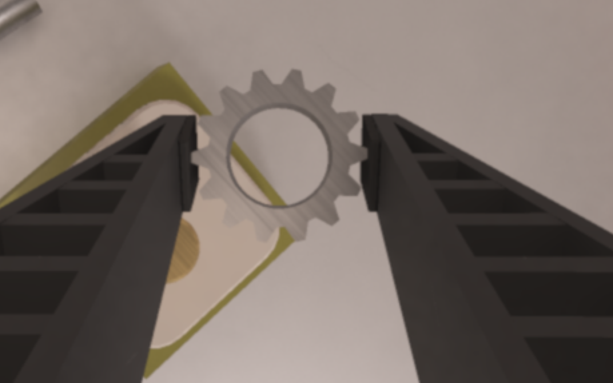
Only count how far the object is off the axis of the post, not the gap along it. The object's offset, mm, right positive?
18 mm

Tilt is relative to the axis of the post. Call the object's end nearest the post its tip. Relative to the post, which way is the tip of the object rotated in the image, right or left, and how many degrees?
Right, 18 degrees

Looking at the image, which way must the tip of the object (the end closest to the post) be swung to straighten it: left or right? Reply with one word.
left

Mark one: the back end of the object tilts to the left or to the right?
left

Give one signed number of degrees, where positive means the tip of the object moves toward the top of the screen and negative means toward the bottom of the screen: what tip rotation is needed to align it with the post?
5

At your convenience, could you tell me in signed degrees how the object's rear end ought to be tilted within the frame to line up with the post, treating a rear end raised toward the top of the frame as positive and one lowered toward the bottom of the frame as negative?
-5°

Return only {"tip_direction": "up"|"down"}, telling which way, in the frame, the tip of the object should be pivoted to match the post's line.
{"tip_direction": "up"}

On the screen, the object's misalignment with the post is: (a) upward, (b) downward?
(a) upward

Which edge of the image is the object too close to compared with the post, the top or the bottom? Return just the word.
top

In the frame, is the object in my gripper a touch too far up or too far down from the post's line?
up
